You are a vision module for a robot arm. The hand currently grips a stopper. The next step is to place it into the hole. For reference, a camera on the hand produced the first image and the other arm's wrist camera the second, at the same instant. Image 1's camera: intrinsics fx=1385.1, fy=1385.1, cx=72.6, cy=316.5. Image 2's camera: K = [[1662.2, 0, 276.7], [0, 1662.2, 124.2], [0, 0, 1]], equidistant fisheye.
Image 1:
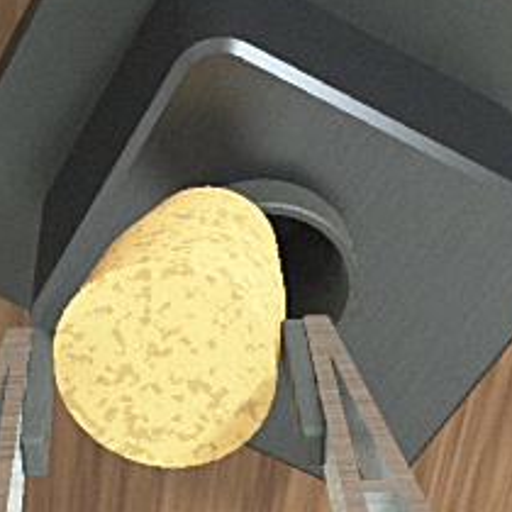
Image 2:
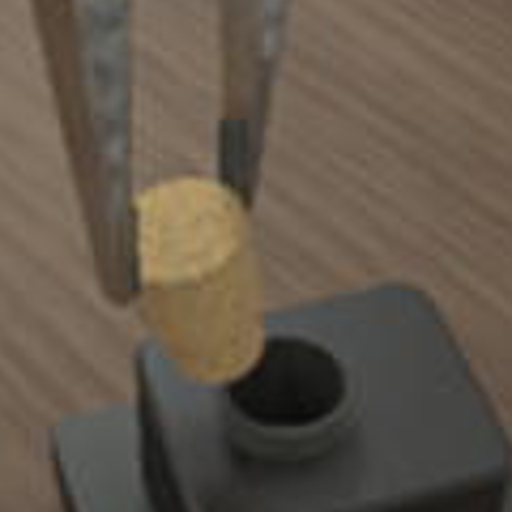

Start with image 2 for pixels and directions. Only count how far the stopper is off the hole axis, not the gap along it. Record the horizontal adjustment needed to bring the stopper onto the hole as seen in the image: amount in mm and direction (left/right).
12.7 mm right

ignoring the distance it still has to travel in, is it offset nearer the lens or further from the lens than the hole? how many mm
further from the lens, 1.2 mm

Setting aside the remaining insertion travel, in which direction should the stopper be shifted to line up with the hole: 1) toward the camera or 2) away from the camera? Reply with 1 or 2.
1

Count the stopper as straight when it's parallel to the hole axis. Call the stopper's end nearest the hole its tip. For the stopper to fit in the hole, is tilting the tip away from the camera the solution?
No
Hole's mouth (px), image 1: (261, 291)
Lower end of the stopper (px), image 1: (209, 250)
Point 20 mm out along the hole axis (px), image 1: (275, 374)
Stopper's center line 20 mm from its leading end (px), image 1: (182, 317)
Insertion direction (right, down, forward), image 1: [0.04, -0.51, 0.86]
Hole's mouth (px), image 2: (285, 382)
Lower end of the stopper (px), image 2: (217, 347)
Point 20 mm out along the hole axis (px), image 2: (288, 308)
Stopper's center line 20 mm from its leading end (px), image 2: (193, 277)
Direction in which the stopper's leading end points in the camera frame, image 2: [0.18, 0.70, 0.69]
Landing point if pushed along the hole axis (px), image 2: (217, 375)
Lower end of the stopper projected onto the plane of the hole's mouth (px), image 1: (206, 222)
